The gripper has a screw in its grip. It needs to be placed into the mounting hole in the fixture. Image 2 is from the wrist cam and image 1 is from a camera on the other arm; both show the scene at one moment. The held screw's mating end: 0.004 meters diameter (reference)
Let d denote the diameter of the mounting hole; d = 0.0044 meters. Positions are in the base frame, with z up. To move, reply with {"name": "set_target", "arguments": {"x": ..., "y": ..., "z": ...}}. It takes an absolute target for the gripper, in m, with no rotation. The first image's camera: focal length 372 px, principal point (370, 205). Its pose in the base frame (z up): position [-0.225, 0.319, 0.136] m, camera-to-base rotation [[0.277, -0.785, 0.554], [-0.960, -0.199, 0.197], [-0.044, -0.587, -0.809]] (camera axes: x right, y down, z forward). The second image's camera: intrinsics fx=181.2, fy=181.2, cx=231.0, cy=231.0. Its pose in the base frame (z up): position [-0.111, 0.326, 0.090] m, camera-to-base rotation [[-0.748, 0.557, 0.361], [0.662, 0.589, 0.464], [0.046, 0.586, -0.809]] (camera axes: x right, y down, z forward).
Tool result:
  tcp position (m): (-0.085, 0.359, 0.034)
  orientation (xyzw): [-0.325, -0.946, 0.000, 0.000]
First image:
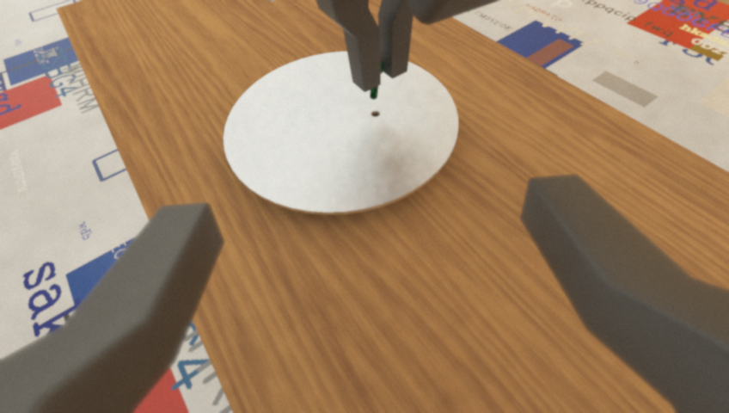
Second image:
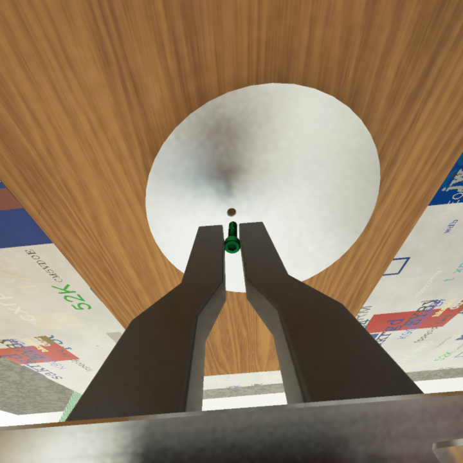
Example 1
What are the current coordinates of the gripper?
(-0.085, 0.359, 0.034)
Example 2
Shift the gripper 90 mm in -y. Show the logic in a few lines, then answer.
Now at (-0.085, 0.359, 0.034)
Move by (0.000, -0.090, 0.000)
x: -0.085 + 0.000 = -0.085
y: 0.359 - 0.090 = 0.269
z: 0.034 + 0.000 = 0.034
So: {"name": "set_target", "arguments": {"x": -0.085, "y": 0.269, "z": 0.034}}
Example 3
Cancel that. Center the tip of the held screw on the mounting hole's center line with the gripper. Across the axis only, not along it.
{"name": "set_target", "arguments": {"x": -0.086, "y": 0.358, "z": 0.034}}
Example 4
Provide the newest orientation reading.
[-0.325, -0.946, 0.000, 0.000]
